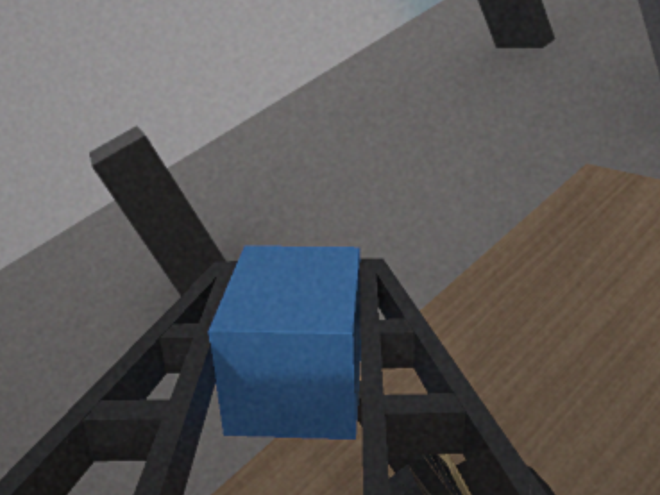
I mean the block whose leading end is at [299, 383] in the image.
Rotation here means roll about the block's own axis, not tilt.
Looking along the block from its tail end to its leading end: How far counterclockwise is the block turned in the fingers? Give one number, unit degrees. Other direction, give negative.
-3
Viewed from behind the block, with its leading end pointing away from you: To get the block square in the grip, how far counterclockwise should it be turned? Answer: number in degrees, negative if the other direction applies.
3
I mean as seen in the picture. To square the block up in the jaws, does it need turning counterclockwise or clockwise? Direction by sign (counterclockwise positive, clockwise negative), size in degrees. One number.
3
